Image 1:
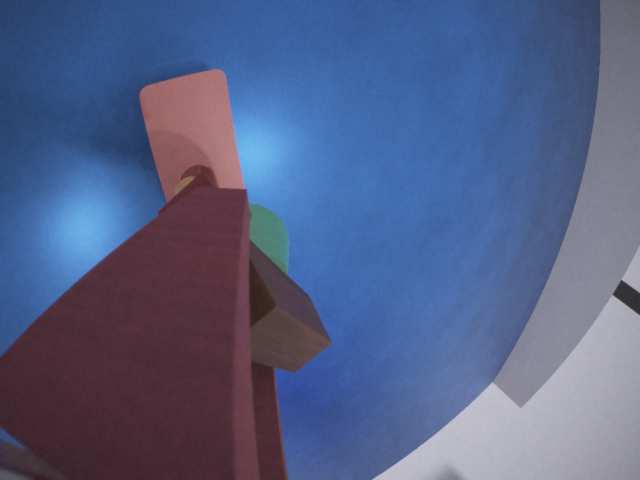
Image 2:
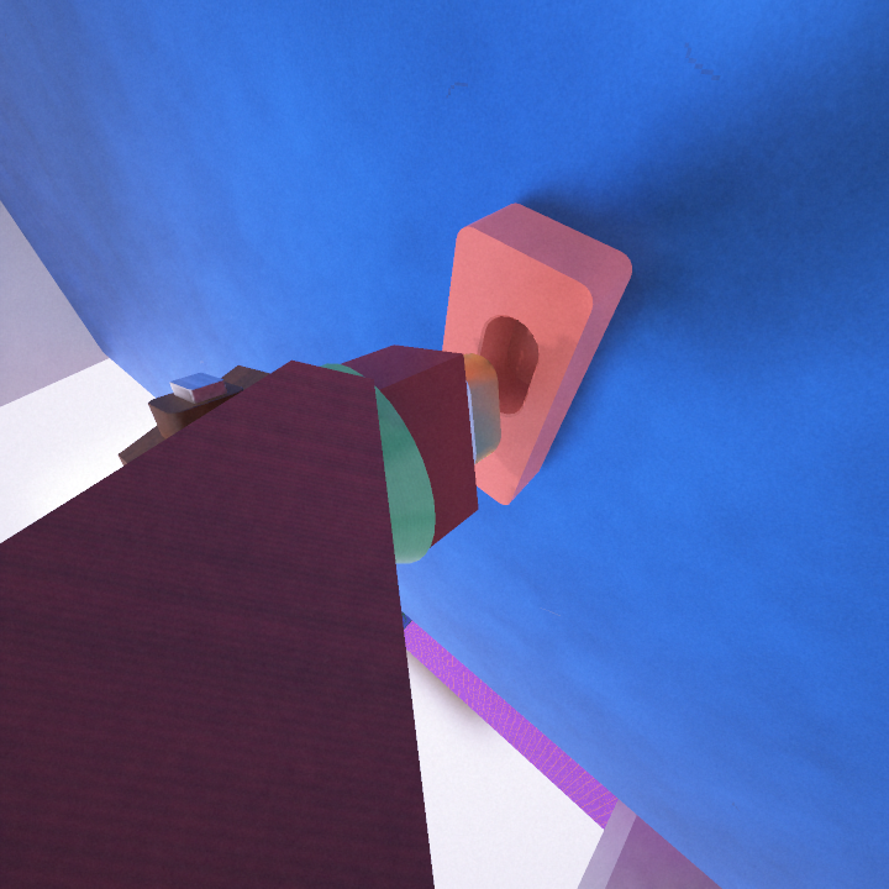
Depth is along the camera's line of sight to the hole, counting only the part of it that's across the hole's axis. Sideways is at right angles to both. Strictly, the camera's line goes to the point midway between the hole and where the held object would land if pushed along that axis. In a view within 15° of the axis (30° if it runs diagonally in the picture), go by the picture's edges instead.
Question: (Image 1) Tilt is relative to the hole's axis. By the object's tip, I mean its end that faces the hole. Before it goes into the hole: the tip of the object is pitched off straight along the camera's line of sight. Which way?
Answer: Toward the lens

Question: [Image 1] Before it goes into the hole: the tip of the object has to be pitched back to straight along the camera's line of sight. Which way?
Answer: Away from the lens

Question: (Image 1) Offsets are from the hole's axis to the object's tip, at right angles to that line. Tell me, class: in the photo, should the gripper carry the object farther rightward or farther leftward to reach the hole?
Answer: It should carry it farther rightward.

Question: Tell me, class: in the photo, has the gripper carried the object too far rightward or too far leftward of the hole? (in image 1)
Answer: It has carried it too far leftward.

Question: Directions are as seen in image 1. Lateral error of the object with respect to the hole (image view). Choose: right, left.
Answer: Left

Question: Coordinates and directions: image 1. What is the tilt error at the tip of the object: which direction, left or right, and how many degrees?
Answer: Left, 2.6°

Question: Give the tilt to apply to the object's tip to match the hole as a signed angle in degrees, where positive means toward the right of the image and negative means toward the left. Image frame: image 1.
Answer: +2.6°

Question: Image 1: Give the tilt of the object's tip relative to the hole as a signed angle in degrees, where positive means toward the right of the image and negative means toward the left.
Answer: -2.6°

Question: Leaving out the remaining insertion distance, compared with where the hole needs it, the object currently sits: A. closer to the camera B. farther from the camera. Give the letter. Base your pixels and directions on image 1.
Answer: A

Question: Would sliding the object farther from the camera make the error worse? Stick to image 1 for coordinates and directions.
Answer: No

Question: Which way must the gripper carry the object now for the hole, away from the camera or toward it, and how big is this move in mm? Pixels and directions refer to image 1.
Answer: Away from the camera, 4 mm.

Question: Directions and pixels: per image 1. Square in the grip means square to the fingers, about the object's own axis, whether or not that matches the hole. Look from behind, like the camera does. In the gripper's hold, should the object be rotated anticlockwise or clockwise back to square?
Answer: It should be rotated clockwise by 26.1 degrees.

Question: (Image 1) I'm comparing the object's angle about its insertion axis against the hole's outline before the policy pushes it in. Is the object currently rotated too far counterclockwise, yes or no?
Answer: Yes.

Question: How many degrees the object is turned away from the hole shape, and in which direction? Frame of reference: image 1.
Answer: 26.1° counterclockwise
